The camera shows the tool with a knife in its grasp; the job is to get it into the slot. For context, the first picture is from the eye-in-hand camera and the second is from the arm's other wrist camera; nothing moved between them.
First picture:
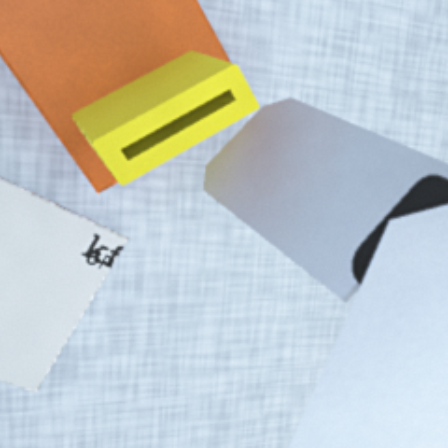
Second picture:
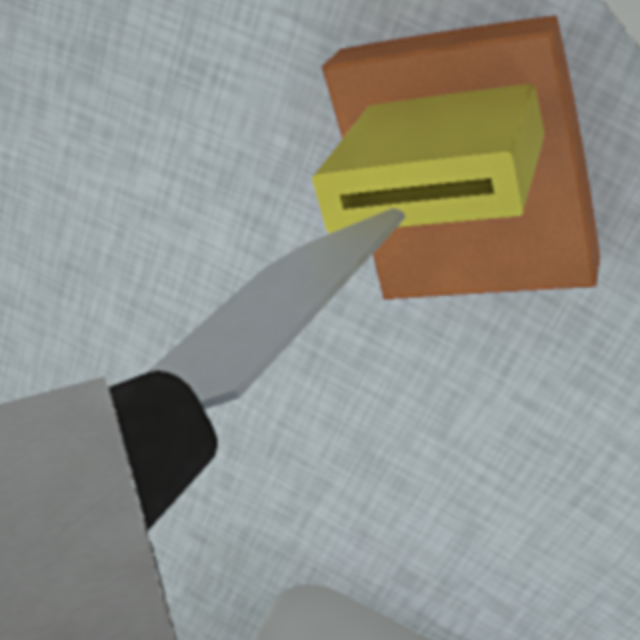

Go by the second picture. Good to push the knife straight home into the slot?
Not yet. Tilt the knife's tail end 5° to the right and 3° toward the bottom of the picture, pivoting on its tip. Roll it 16° clockwise, as seen from its tail end. Move the knife 7 mm to the right. Then push it straight in.
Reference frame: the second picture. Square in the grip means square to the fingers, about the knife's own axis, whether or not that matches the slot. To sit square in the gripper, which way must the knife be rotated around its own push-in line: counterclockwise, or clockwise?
It must be rotated clockwise, by 20 degrees.
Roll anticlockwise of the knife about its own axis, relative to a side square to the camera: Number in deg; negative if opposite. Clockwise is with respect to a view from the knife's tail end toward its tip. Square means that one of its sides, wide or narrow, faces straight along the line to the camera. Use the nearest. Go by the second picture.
-19
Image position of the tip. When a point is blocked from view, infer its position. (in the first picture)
x=235, y=136
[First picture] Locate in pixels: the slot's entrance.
x=179, y=124
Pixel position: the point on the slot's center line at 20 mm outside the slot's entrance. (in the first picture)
x=200, y=138
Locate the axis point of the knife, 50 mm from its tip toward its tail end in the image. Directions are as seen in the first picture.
x=343, y=199
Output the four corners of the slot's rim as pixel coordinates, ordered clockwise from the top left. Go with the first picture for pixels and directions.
x=120, y=149, x=229, y=88, x=236, y=100, x=128, y=160
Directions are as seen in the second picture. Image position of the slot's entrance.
x=415, y=193
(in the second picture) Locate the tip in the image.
x=348, y=227
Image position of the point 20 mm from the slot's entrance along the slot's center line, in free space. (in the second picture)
x=391, y=238
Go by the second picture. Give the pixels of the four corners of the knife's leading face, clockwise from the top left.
x=305, y=243, x=392, y=207, x=393, y=210, x=306, y=246
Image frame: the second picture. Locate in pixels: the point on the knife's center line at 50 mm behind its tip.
x=218, y=353
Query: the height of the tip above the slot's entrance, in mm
21 mm
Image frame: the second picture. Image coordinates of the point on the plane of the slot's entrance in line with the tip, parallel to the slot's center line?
x=377, y=182
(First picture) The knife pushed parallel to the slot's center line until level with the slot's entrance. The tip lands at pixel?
x=210, y=122
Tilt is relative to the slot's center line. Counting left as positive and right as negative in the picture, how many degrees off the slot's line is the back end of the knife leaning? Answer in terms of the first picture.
-5°
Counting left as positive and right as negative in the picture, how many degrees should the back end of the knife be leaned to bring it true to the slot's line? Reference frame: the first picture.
5°
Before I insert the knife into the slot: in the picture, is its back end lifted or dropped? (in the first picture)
Dropped
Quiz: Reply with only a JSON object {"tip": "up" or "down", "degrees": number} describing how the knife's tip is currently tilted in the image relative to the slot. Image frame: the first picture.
{"tip": "up", "degrees": 3}
